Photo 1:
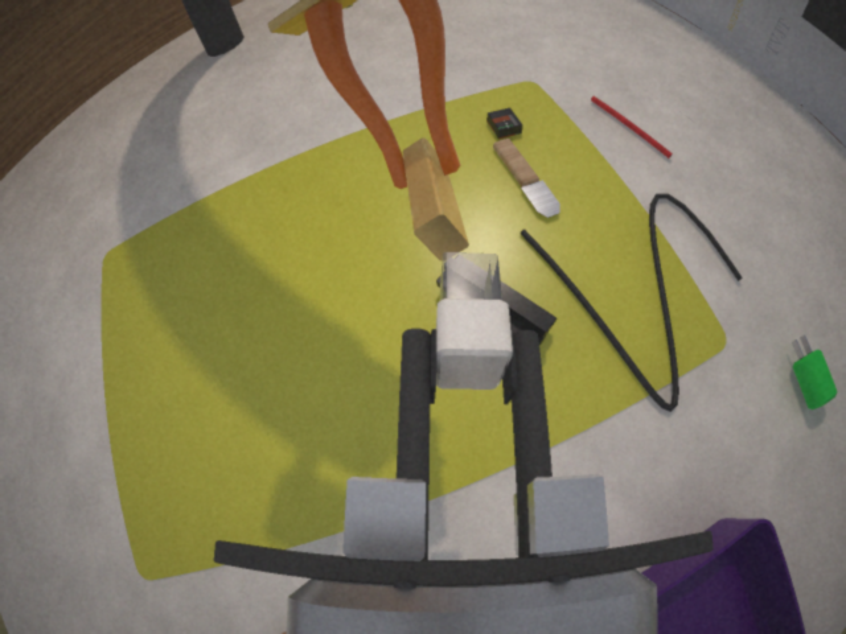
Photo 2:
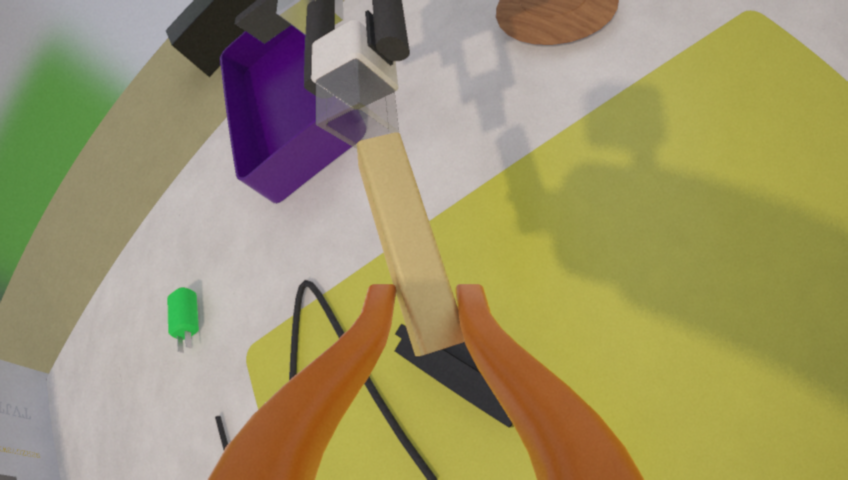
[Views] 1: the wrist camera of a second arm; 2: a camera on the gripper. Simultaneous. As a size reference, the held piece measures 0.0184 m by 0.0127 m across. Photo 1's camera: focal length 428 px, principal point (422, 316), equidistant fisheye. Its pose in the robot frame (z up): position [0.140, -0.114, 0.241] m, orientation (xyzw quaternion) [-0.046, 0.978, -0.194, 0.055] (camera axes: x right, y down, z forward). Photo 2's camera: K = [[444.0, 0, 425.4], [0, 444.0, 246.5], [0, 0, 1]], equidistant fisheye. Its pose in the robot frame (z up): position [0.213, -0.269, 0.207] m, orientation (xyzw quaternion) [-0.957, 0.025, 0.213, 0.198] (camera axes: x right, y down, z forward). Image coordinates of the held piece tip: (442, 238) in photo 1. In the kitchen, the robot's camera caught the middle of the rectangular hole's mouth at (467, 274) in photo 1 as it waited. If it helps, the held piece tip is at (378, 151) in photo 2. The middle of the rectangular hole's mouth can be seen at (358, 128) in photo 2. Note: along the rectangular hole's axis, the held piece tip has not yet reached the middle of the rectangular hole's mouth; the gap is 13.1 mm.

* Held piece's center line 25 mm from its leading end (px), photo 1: (433, 199)
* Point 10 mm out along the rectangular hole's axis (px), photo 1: (466, 251)
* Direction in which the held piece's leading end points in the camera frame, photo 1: [0.10, 0.76, -0.65]
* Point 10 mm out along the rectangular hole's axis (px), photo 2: (360, 155)
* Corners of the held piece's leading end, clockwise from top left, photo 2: (356, 141), (400, 131), (397, 159), (358, 169)
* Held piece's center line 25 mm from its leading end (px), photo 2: (402, 229)
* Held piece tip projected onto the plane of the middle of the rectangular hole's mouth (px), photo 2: (375, 115)
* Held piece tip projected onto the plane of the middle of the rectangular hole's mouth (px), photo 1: (442, 268)
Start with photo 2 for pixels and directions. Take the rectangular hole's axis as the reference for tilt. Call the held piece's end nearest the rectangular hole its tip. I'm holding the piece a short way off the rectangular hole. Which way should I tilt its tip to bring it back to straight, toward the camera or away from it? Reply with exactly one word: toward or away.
away
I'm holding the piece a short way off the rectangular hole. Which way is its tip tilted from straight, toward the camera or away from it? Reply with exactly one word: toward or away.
toward
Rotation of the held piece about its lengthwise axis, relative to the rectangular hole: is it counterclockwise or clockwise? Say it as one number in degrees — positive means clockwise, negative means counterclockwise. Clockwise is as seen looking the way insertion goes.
35.2
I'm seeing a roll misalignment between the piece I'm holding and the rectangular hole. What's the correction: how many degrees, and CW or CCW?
35.2° CCW
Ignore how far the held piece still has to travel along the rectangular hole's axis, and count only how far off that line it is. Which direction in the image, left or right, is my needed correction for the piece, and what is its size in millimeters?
Left, 6 mm
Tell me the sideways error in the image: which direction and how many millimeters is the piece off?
Right, 6 mm
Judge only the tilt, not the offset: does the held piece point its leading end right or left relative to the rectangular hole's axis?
Left
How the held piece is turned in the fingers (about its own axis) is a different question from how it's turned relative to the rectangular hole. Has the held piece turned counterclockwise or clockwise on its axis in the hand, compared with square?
Clockwise
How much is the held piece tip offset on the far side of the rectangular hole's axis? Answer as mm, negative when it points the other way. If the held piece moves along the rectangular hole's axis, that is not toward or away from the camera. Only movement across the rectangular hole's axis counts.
-7
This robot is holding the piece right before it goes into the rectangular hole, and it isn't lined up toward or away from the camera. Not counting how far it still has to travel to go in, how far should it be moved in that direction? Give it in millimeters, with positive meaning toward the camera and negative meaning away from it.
-7 mm
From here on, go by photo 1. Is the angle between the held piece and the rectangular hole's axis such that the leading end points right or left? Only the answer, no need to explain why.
Right
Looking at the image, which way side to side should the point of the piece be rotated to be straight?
Left
